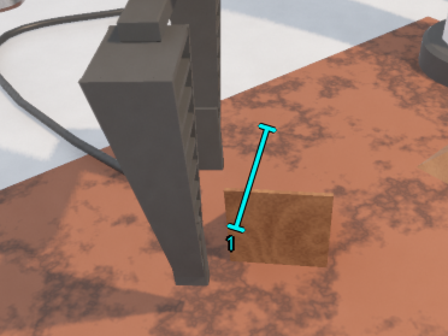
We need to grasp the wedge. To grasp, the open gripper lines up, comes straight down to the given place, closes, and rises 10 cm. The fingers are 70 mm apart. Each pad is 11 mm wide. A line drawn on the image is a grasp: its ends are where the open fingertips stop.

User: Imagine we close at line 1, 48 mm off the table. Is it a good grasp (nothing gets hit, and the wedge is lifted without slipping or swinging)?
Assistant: No
